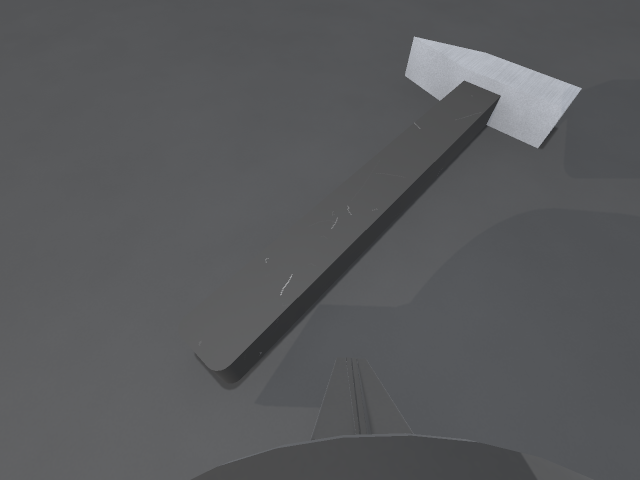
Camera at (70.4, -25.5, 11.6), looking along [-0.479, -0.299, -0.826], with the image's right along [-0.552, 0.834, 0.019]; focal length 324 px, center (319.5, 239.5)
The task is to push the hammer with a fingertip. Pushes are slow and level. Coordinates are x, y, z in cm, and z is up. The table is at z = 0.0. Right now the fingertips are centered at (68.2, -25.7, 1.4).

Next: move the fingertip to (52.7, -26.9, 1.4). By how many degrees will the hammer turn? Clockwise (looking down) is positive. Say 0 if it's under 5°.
14

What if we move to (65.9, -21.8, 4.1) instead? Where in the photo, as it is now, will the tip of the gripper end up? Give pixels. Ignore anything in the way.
(561, 367)

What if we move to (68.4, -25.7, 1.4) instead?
(347, 385)
